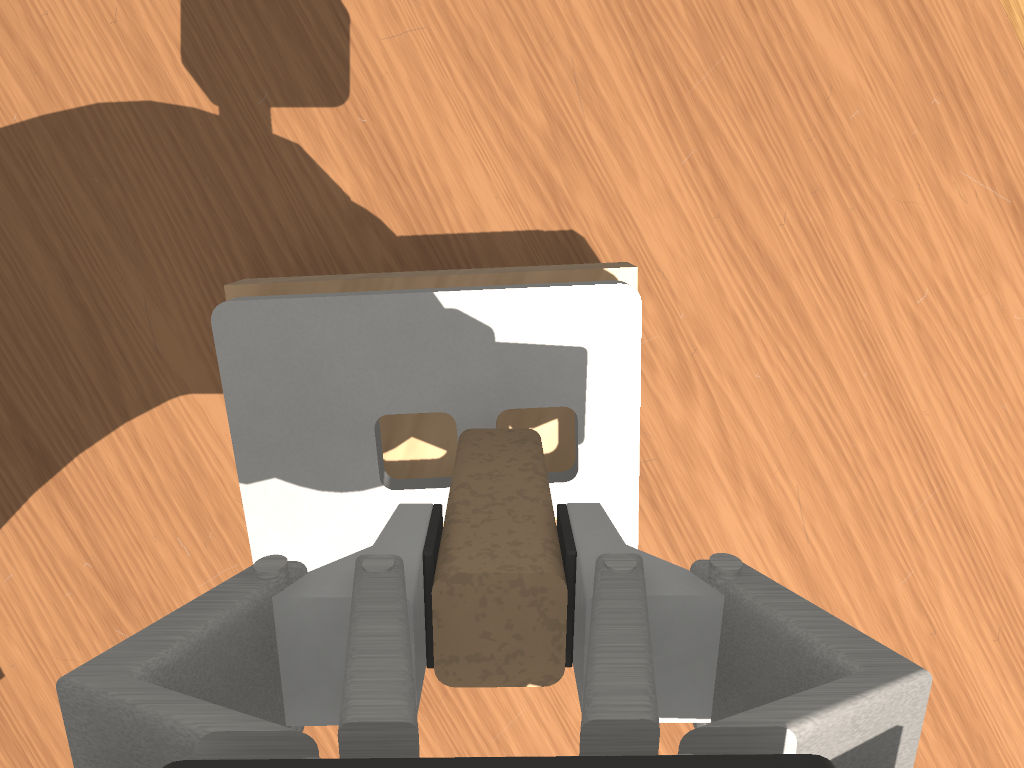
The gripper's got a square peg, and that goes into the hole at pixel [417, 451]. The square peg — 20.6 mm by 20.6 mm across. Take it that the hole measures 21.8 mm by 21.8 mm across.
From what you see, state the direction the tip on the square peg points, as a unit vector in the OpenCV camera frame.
[-0.02, -0.27, 0.96]

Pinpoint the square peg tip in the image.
(499, 467)

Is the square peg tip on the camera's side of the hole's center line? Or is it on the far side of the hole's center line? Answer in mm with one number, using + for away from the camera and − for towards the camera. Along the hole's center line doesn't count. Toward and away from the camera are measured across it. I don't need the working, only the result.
-4.2

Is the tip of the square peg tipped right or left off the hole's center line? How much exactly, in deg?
0 degrees

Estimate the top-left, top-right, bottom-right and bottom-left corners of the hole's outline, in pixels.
(372, 415), (455, 411), (460, 487), (381, 490)

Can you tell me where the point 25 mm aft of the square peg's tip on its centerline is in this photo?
(499, 514)

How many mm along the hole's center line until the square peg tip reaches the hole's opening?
11.8 mm

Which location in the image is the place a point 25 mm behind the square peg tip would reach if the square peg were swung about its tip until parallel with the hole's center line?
(500, 514)

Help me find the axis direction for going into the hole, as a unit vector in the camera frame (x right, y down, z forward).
[-0.02, -0.28, 0.96]

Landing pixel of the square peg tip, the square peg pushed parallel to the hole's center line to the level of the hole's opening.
(499, 449)

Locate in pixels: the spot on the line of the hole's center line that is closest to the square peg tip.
(411, 469)

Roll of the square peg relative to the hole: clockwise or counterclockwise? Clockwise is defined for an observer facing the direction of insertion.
clockwise

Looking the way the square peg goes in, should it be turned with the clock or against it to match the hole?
Against it

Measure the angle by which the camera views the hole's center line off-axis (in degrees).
23
